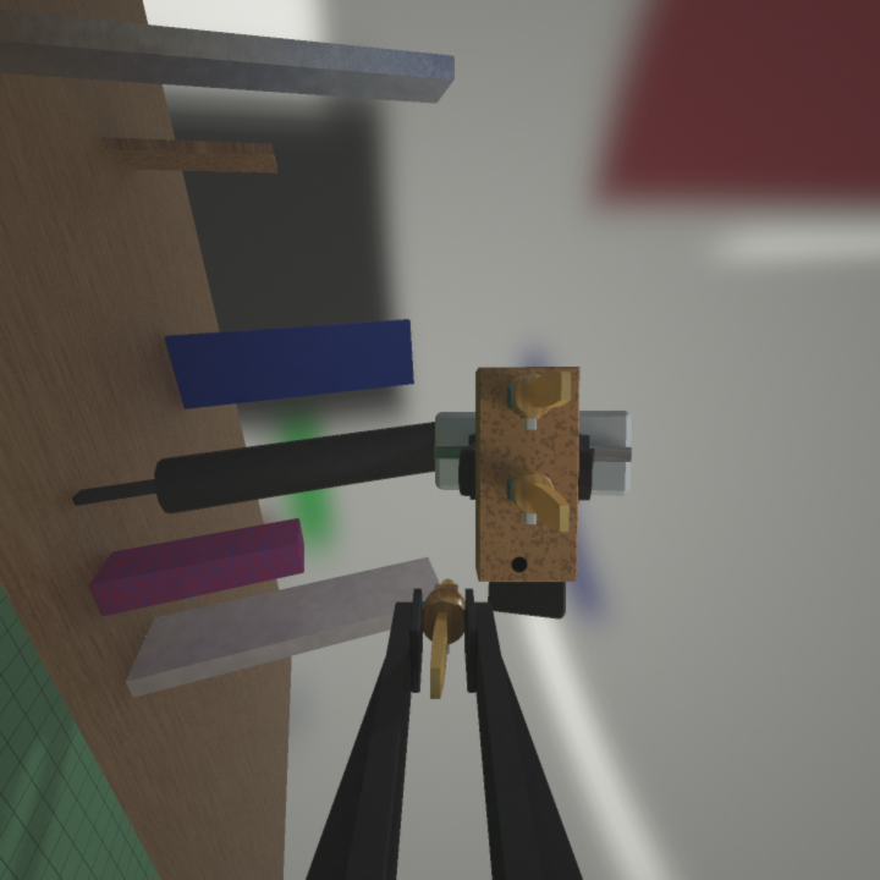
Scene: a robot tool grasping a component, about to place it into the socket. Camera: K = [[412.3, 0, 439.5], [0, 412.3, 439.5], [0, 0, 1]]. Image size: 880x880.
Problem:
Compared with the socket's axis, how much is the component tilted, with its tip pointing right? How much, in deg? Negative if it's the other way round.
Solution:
1

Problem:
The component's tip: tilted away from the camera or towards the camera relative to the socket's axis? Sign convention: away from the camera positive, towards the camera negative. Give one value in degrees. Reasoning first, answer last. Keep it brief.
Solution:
Tip at [448, 586]
50 mm back along its center line: [440, 647]
If it were straight, that would be at [450, 668]
The difference has a component of 21.8 px towards the camera
At about 3.97 px/mm, that's 21.8 / 3.97 = 5.5 mm
Its tail end leans asin(5.5 / 50) = 6° that way, so its tip points away from the camera
So: 6
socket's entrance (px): [519, 564]
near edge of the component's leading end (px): [446, 578]
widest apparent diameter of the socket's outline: 16 px
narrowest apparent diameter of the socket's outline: 16 px
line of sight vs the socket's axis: 22 degrees
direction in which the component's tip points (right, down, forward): [0.06, 0.05, 1.00]
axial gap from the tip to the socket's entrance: 0.6 mm
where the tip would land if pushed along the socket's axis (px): [448, 585]
